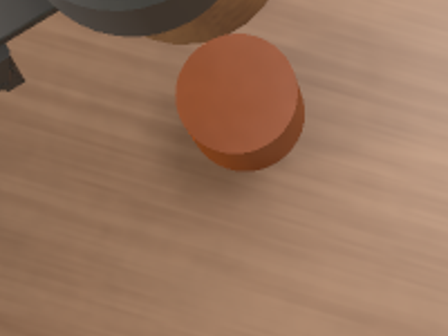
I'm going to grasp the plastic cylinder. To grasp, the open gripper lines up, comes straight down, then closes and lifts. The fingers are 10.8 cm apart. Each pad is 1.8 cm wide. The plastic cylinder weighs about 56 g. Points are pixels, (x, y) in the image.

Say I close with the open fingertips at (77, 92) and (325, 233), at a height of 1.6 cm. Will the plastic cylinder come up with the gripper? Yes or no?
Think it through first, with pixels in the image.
Way in: clear.
The fingers overlap it by 2.4 cm from their tips.
They meet a corner or a slope.
That's too steep for friction to hold.
Answer: No
